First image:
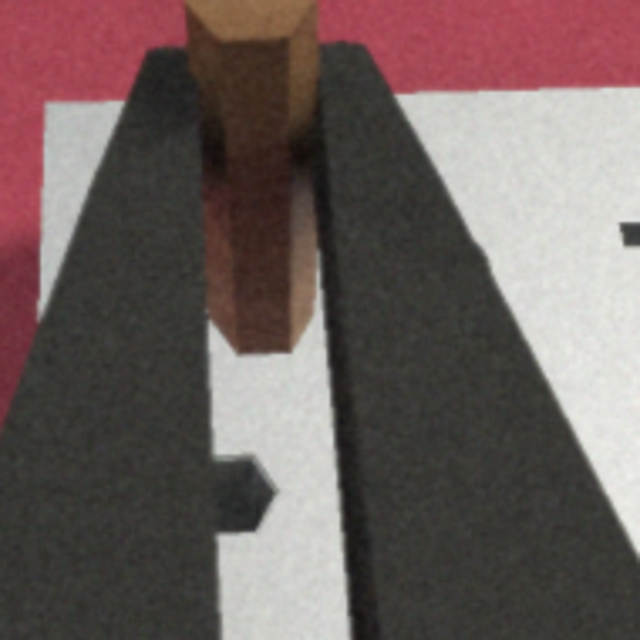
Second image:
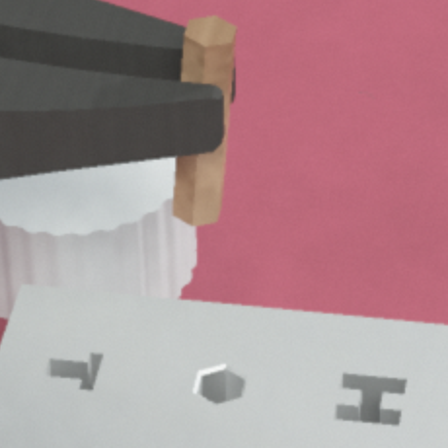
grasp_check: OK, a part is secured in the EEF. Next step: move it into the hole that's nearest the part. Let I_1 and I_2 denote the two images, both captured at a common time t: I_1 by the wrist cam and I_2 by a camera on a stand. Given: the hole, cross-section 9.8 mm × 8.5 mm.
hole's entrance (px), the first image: [232, 493]
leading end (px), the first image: [262, 315]
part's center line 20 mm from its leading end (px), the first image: [257, 173]
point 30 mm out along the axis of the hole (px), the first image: [236, 368]
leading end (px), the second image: [196, 210]
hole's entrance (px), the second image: [220, 384]
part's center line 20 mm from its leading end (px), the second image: [203, 121]
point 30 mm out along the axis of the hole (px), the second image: [216, 267]
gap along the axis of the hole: 45.1 mm
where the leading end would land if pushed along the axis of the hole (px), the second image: [204, 389]
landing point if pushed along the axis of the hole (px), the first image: [249, 516]

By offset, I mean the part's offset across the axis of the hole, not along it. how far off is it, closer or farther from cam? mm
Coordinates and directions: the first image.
closer, 2.6 mm

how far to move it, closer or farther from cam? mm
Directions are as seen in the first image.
farther, 2.6 mm

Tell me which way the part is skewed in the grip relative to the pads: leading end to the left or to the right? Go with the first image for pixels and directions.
right

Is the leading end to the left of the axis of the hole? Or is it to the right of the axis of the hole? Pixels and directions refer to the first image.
right

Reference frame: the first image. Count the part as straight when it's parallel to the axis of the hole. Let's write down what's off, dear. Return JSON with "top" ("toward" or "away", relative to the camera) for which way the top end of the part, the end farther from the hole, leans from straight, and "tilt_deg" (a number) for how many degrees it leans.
{"top": "away", "tilt_deg": 4.6}

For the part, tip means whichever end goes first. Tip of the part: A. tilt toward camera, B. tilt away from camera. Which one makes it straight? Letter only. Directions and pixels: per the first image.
B

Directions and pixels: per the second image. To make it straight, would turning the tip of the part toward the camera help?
No

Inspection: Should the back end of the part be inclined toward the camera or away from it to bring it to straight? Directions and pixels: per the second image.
The back end should be inclined 1.5° toward the camera.

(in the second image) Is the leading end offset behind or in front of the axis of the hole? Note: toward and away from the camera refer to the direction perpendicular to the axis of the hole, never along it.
in front

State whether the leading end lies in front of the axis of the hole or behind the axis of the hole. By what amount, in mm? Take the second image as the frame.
1.3 mm in front
